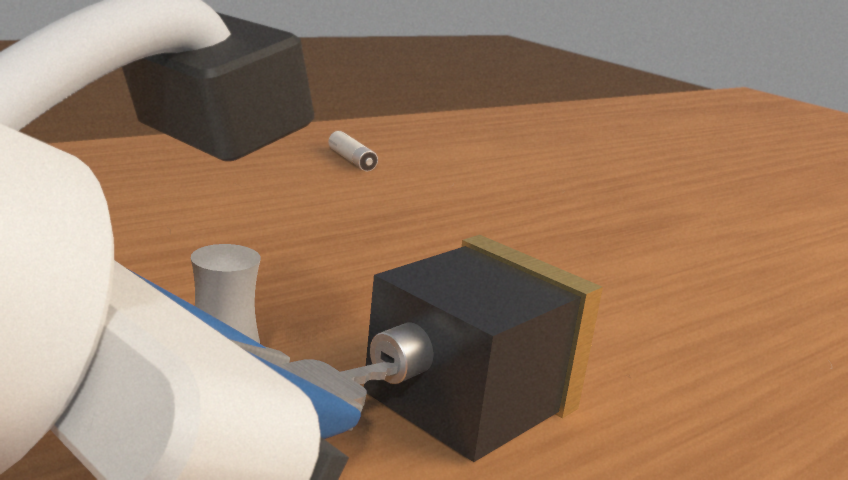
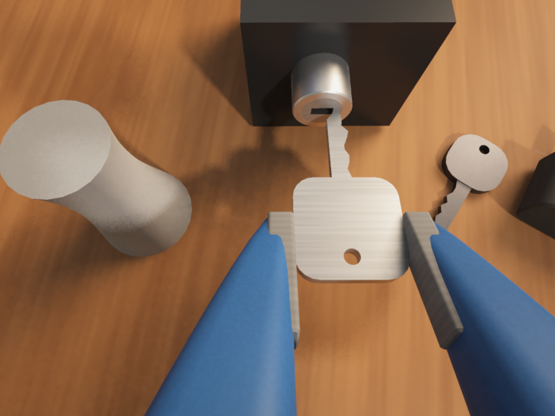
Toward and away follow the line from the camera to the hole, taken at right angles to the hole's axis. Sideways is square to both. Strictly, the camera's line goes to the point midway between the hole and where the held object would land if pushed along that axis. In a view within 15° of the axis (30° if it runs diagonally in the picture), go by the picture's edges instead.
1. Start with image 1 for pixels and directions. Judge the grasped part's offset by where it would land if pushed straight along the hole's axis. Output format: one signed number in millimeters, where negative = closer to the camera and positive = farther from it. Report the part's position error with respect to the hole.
-2.4

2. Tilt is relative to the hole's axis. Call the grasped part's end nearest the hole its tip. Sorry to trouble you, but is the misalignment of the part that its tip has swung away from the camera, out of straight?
Yes

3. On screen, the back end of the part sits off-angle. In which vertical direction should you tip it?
Down

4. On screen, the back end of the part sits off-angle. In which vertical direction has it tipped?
Up

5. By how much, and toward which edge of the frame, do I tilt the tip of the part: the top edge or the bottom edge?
7.2° toward the top edge

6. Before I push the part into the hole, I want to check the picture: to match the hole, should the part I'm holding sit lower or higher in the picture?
higher

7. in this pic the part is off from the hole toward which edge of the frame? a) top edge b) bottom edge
b

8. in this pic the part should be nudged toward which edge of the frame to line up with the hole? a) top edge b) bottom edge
a
